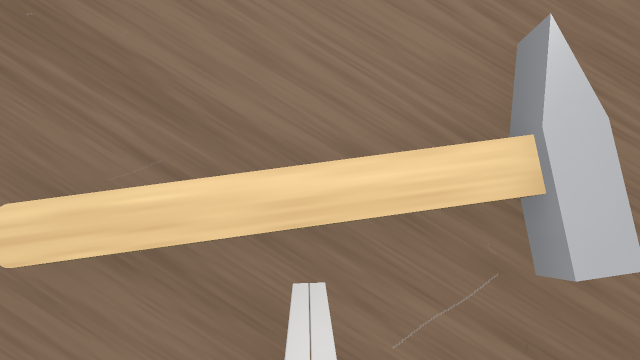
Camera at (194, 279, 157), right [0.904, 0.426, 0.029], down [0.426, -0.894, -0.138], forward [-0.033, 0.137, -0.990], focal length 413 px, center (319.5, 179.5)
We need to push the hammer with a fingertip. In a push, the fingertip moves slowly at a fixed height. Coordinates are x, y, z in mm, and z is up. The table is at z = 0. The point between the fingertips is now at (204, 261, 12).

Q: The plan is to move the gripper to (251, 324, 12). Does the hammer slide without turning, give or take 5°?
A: No
